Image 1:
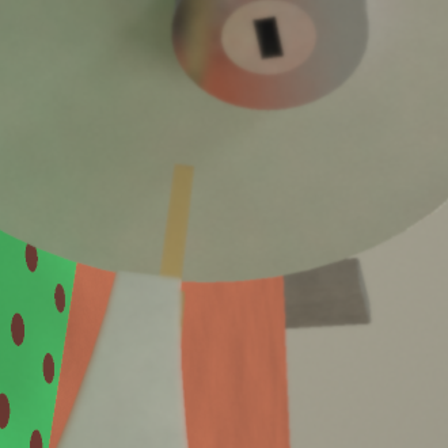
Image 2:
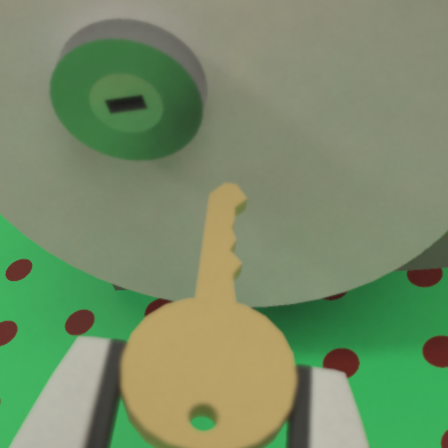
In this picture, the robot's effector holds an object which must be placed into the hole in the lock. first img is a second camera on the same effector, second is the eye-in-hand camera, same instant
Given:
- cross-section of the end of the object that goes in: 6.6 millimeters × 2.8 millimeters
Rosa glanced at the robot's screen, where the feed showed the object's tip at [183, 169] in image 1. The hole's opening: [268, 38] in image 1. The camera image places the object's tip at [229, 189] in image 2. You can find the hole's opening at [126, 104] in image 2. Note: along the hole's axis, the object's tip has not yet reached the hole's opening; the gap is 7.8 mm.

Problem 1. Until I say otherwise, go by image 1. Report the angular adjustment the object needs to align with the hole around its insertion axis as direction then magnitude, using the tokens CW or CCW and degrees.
CCW 19
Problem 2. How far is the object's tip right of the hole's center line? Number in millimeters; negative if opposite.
-10.3
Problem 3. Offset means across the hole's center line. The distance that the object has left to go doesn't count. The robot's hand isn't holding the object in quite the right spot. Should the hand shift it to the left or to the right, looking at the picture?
It should shift it to the right.
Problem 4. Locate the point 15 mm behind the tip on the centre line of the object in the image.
[173, 251]
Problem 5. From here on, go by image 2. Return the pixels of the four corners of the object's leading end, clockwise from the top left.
[224, 182], [236, 184], [234, 195], [223, 194]
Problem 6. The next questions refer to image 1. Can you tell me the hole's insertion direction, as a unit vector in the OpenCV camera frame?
[0.12, -0.74, 0.66]
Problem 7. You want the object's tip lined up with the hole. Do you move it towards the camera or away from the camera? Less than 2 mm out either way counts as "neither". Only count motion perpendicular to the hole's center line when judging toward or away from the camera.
Towards
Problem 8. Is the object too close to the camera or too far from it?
Too far
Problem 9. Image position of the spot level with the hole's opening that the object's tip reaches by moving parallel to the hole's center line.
[188, 132]
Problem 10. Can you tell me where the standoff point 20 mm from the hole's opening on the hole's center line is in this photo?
[265, 142]
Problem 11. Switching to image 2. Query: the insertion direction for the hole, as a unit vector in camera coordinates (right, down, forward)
[0.12, -0.74, 0.66]
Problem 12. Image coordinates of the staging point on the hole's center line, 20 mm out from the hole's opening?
[101, 188]
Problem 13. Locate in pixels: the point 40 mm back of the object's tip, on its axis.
[205, 400]
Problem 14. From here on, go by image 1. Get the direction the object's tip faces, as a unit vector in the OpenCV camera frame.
[0.13, -0.75, 0.65]
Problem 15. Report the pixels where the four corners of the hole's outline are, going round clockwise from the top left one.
[252, 19], [275, 15], [284, 56], [261, 59]
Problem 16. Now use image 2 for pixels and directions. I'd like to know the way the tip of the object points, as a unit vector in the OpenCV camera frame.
[0.11, -0.74, 0.66]
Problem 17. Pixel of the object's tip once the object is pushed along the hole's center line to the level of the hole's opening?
[234, 157]
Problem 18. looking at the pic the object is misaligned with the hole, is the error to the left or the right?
to the right
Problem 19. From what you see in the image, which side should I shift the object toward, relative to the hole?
The left
